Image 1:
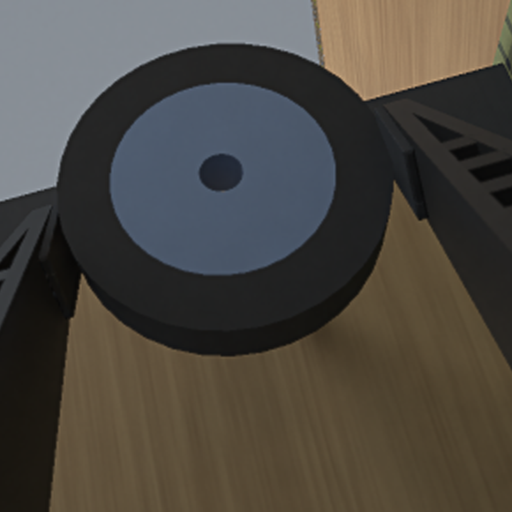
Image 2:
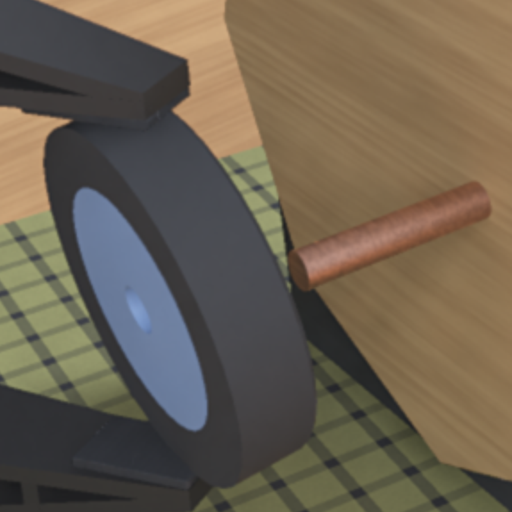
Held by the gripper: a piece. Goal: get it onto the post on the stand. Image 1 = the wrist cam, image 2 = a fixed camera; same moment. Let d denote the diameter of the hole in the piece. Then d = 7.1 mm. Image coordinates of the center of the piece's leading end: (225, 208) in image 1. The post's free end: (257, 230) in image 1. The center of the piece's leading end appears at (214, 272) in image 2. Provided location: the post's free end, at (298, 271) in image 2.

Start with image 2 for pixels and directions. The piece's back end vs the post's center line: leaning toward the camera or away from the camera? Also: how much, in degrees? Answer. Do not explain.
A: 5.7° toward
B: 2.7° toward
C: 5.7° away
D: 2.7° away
D

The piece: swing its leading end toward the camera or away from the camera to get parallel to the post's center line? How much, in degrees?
away, 2.7°

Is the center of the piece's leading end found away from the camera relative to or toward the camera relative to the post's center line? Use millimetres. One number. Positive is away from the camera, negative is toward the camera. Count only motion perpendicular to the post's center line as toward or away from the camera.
-1.9
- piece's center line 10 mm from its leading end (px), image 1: (221, 178)
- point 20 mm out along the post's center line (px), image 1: (243, 176)
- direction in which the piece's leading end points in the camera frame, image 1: [0.12, 0.51, 0.85]
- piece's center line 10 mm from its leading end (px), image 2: (149, 304)
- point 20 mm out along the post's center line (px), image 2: (170, 321)
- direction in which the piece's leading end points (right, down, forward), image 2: [0.79, -0.39, 0.48]
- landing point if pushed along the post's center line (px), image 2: (293, 242)
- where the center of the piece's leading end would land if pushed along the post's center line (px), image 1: (235, 239)

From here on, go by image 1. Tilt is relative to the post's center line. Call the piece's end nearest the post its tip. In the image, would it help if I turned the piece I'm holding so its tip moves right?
Yes

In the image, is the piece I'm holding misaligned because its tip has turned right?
No
